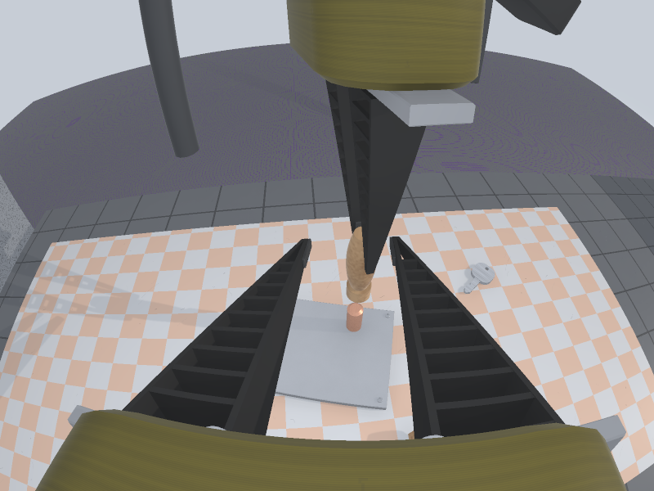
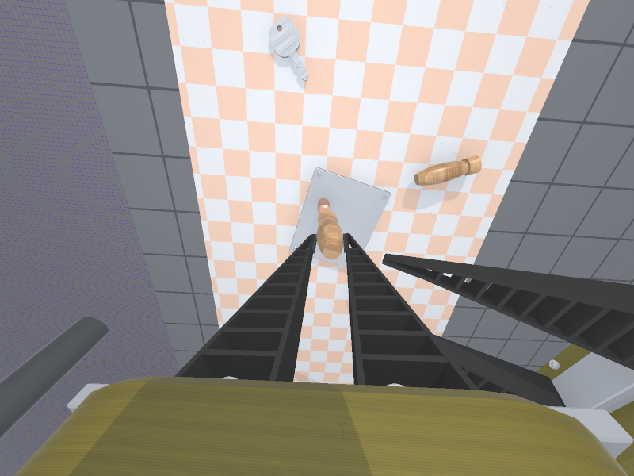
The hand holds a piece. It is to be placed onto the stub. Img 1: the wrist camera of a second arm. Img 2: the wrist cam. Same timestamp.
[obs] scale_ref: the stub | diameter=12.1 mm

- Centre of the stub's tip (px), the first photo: (355, 307)
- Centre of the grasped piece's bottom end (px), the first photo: (358, 292)
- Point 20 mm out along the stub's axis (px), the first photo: (356, 292)
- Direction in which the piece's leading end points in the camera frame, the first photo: [0.01, 0.68, 0.73]
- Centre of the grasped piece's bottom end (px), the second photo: (327, 219)
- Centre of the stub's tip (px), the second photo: (324, 211)
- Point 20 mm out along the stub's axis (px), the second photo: (325, 219)
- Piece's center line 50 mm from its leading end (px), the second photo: (331, 246)
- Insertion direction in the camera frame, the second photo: [0.00, -0.43, 0.90]
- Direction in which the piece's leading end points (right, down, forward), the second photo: [-0.01, -0.43, 0.90]
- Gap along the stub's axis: 21.4 mm
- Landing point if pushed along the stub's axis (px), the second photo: (326, 211)
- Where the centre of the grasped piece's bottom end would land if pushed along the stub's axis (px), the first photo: (356, 309)

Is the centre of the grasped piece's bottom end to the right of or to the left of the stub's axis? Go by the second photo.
Right

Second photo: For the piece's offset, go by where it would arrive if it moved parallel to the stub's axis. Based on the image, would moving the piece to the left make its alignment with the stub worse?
No
